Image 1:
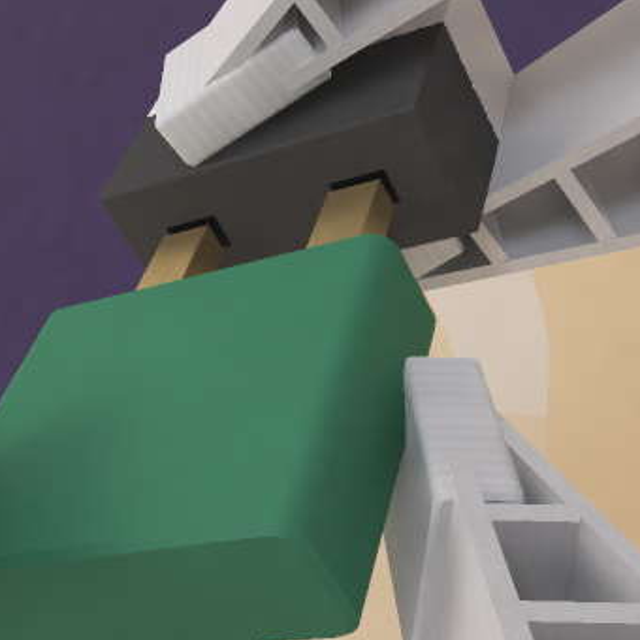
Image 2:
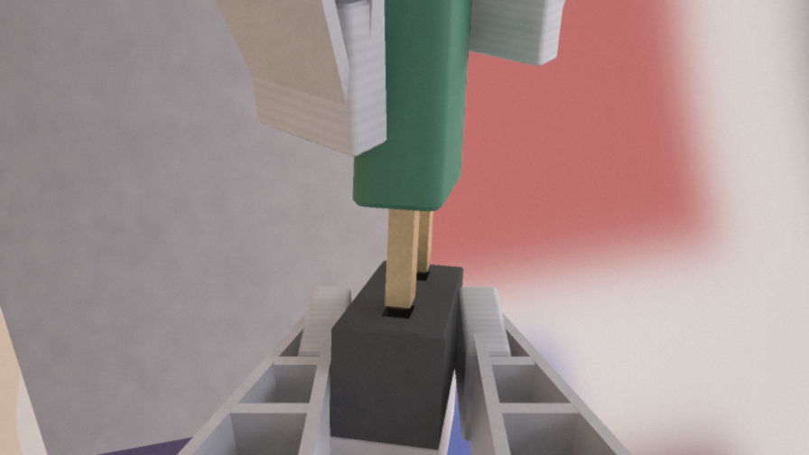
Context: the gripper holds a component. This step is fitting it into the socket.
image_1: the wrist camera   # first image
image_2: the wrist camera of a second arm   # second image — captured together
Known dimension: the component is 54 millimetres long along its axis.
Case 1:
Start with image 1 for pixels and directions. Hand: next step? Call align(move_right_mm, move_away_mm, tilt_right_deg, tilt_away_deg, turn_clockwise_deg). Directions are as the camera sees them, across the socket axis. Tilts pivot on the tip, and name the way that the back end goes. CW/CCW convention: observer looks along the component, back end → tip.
align(0.1, 0.2, 0, 0, 0)
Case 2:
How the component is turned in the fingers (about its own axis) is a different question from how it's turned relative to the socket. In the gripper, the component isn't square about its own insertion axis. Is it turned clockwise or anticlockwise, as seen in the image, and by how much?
anticlockwise, 32°
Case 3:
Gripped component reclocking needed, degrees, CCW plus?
-32°
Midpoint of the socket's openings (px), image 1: (278, 215)
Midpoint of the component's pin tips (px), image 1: (275, 220)
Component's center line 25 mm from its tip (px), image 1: (211, 369)
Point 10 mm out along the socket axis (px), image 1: (255, 269)
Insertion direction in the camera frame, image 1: [0.30, -0.60, 0.75]
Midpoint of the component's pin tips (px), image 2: (410, 285)
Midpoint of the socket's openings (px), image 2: (408, 291)
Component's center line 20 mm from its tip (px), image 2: (415, 174)
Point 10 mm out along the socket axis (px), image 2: (411, 237)
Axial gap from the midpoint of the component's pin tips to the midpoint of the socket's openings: 1.2 mm
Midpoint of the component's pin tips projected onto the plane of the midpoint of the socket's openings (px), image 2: (409, 291)
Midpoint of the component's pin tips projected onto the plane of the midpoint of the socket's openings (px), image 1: (278, 213)
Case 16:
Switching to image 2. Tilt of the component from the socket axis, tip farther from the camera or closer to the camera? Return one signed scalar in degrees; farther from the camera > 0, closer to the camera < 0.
0
